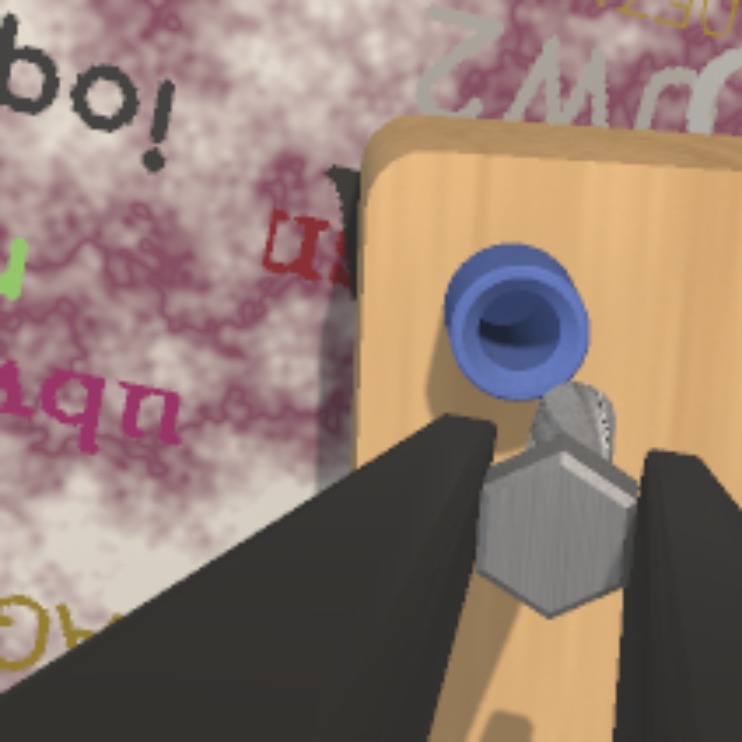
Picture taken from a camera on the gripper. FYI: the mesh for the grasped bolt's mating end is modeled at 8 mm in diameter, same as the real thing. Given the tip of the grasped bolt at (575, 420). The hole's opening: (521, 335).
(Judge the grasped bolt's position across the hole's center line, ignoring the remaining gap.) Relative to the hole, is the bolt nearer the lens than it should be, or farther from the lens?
Farther

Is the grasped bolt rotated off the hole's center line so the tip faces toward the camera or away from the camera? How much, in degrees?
away, 5°

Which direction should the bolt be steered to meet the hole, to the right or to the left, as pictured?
It should be steered to the left.

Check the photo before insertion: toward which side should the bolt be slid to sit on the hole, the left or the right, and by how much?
The left, 1.9 mm

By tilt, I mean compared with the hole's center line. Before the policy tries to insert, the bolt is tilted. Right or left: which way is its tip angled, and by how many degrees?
Right, 8 degrees

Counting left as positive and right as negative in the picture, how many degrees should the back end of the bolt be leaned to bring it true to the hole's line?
-8°

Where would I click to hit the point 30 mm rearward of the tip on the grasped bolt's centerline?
(559, 514)

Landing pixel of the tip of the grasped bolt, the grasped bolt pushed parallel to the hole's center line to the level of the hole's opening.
(558, 378)
